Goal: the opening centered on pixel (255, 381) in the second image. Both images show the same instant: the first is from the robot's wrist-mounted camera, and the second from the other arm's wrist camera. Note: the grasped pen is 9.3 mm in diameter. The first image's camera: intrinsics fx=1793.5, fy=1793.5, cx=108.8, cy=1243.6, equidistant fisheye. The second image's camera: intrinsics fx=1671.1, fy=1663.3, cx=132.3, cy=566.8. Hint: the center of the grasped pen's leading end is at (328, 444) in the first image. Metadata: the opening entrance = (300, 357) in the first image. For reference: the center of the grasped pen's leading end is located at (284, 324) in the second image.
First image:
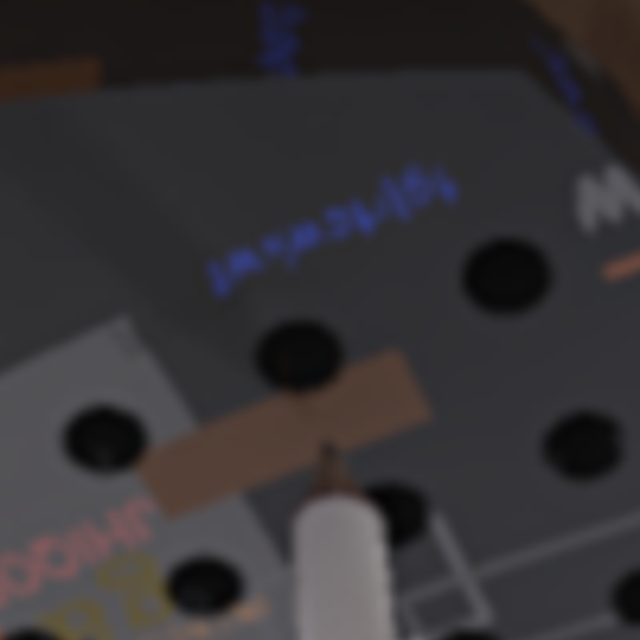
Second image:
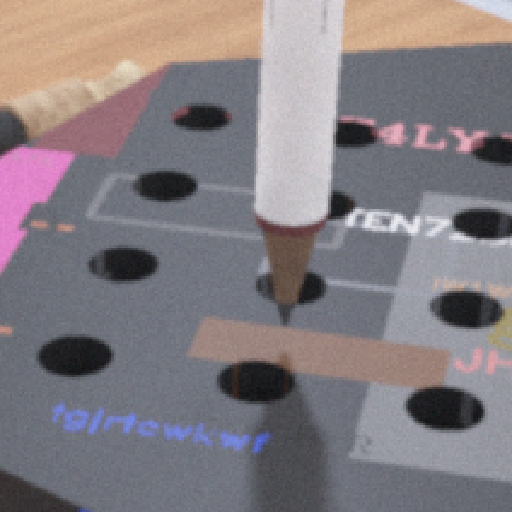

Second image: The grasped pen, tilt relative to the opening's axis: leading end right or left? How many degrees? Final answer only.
0°
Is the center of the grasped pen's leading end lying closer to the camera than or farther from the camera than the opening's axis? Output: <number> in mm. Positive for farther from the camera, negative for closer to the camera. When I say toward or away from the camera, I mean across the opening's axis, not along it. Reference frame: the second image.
10
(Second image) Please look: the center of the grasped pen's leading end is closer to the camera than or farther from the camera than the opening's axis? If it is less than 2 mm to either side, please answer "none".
farther
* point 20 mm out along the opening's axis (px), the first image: (308, 452)
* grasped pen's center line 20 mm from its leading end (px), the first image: (338, 545)
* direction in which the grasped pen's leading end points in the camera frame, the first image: [0.04, -0.85, 0.52]
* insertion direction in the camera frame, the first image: [0.04, -0.85, 0.52]
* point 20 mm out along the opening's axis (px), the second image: (262, 247)
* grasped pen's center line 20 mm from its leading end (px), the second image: (292, 190)
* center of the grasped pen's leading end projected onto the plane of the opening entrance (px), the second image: (283, 341)
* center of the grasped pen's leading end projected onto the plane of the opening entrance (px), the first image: (326, 431)
